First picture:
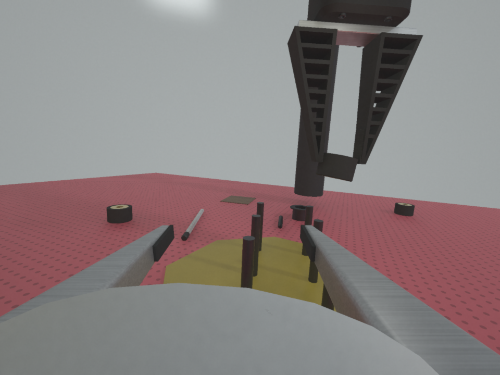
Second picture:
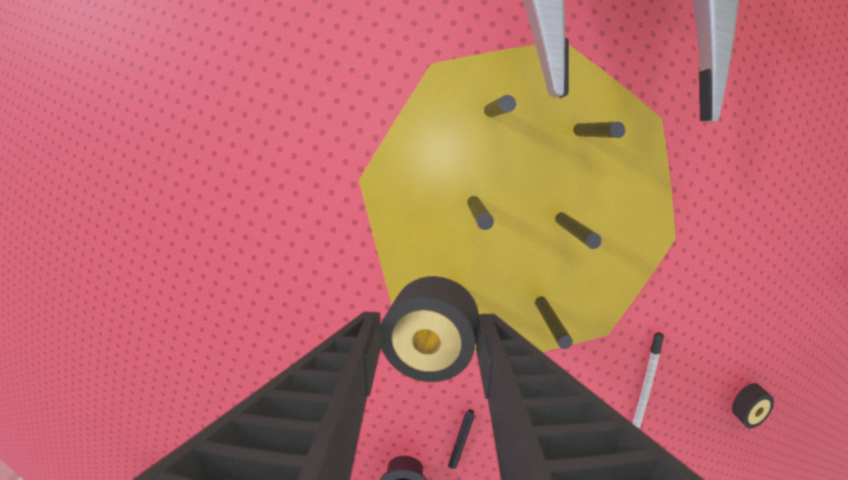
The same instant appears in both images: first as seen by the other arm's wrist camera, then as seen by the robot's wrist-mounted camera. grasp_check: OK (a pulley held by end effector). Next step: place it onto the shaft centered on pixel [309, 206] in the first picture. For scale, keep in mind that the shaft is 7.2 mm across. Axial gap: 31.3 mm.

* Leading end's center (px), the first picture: (333, 178)
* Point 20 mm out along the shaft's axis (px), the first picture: (311, 186)
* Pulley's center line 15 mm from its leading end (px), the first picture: (337, 161)
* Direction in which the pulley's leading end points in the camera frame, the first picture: [-0.21, 0.97, 0.11]
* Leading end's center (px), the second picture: (435, 316)
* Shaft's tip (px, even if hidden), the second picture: (462, 329)
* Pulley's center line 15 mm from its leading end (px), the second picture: (428, 335)
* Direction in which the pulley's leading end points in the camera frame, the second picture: [0.18, -0.27, 0.95]
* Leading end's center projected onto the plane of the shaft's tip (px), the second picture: (435, 286)
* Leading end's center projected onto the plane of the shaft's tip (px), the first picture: (329, 211)

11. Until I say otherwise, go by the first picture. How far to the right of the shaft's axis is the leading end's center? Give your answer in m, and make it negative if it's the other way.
0.0187

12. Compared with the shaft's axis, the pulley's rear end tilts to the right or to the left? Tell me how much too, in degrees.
Right, 8 degrees

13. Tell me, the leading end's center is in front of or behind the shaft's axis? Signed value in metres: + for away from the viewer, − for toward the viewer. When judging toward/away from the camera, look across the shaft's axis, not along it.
-0.0145

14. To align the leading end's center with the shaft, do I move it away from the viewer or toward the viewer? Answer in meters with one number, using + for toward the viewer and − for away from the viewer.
-0.0145

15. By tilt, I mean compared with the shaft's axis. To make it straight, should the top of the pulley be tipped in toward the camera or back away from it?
It should be tipped 5 degrees in toward the camera.

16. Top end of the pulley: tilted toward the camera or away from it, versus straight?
Away

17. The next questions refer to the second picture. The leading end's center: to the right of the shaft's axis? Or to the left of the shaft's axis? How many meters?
Left, 0.0101 m

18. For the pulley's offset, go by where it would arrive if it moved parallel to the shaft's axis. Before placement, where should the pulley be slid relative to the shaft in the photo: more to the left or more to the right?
It should be slid more to the right.
